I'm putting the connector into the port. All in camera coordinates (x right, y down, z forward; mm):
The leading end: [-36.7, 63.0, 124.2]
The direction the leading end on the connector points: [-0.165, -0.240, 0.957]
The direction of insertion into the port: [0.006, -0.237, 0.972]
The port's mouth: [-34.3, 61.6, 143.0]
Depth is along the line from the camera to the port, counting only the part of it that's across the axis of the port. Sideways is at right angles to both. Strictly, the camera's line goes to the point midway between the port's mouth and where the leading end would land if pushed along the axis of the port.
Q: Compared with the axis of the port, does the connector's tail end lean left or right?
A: right

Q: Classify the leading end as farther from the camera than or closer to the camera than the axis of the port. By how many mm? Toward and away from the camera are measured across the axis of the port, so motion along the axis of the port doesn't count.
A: closer, 2 mm

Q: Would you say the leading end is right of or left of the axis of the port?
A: left
